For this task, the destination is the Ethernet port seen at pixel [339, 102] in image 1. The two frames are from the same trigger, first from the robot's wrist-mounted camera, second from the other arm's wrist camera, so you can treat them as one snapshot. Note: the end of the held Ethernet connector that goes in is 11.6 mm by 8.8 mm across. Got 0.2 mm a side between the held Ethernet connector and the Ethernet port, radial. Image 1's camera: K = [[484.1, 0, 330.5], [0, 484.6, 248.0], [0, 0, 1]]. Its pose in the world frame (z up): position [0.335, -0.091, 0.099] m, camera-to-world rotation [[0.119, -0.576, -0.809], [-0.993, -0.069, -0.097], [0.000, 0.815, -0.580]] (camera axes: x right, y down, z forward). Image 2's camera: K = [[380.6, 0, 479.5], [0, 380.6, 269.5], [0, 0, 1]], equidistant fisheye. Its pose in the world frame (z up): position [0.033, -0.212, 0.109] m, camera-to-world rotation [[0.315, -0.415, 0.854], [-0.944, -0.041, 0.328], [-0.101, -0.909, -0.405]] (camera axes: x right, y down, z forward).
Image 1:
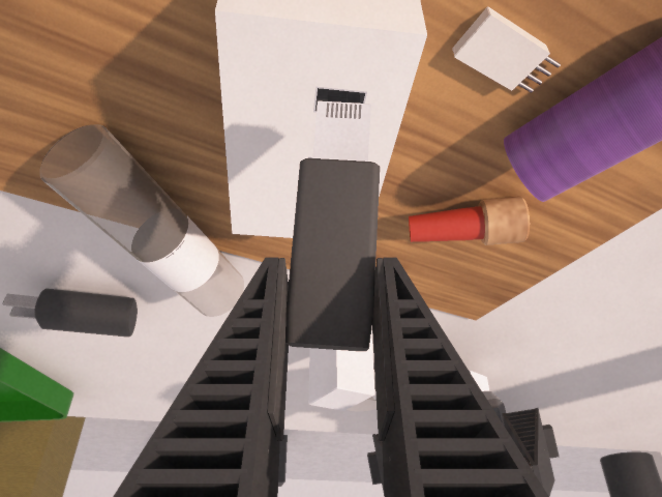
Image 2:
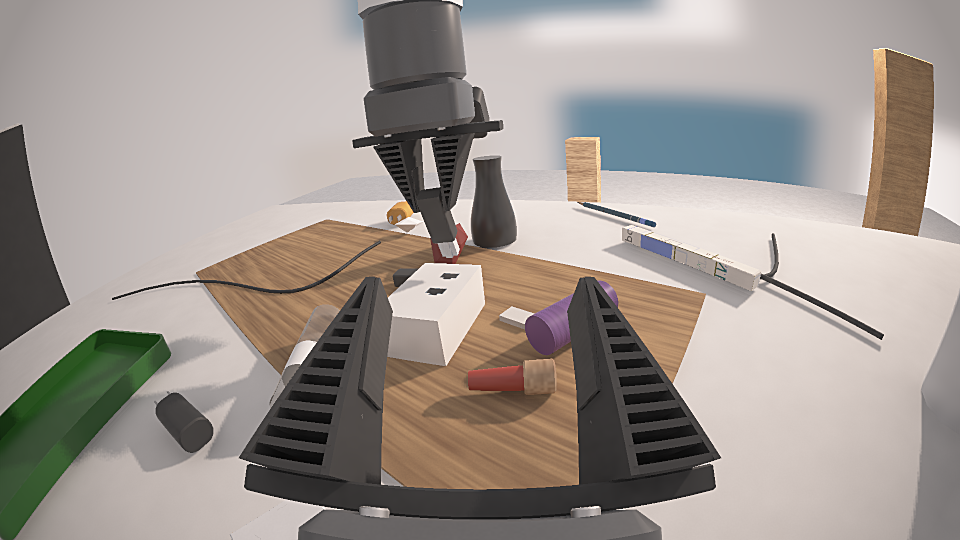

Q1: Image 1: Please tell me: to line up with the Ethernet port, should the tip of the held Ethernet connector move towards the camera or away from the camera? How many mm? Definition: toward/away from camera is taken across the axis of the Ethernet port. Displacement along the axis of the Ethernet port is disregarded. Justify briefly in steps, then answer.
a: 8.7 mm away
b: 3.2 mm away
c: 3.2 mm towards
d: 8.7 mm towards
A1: Image 1: tip at [344, 110], Ethernet port at [339, 102]
Image 2: tip at [451, 252], Ethernet port at [449, 275]
Let g be the gap along the axis, d the offset away from image 1's camera, and s the offset to the right in image 1
s ≈ 1.0 mm
In image 1 it looks 1.7 mm out along the axis: 0.61 g + 0.79 d - 0.01 s = 1.7
In image 2 it looks 16.1 mm out along the axis: 0.91 g - 0.39 d - 0.12 s = 16.1
Solving: g = 14.1 mm, d = -8.7 mm
Answer: a
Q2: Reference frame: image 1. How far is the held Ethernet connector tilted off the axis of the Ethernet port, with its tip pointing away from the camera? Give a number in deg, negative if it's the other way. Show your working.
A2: If it were straight, the held Ethernet connector would be seen about 39° from end-on
It's seen about 59° from end-on
Its tail end leans 59 - 39 = 20° away from the camera, so its tip points towards the camera
Answer: -20
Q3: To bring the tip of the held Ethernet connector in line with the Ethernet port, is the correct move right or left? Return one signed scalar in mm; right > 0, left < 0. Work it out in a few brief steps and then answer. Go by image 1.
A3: Tip at [344, 110], Ethernet port at [339, 102]
Gap along the axis ≈ 14.0 mm
Pushed straight in, it lands at [343, 72]
Its miss has a component of 4.1 px right
Scale that way ≈ 4.05 px/mm
Offset = 4.1 / 4.05 = 1.0 mm
Answer: -1.0
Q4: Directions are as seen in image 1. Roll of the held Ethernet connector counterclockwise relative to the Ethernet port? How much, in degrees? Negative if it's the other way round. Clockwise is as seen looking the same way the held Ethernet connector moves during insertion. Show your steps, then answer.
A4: Across its tip, its midline runs from [318, 108] to [370, 111]
Matched to the Ethernet port, that would run from [318, 106] to [369, 113]
So it's rolled about 7° counterclockwise
Answer: 7
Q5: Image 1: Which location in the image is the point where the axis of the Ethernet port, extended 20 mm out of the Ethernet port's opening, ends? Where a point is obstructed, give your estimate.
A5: [340, 157]
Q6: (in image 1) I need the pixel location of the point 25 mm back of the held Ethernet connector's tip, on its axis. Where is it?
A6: [336, 215]
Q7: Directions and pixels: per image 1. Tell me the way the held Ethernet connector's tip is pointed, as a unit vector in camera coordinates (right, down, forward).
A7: [0.07, -0.96, 0.26]
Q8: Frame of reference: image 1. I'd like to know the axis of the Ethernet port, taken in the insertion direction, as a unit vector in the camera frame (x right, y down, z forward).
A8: [0.00, -0.81, 0.58]
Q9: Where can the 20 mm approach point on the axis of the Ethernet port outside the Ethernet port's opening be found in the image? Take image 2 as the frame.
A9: [445, 249]
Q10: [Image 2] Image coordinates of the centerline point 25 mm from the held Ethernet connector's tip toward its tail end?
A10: [441, 226]
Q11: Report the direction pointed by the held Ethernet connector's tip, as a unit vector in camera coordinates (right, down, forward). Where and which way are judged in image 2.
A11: [0.23, 0.71, 0.67]
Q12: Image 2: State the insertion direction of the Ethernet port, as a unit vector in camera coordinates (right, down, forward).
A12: [0.10, 0.91, 0.40]
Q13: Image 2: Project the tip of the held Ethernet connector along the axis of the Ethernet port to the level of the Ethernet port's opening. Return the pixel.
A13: [453, 270]
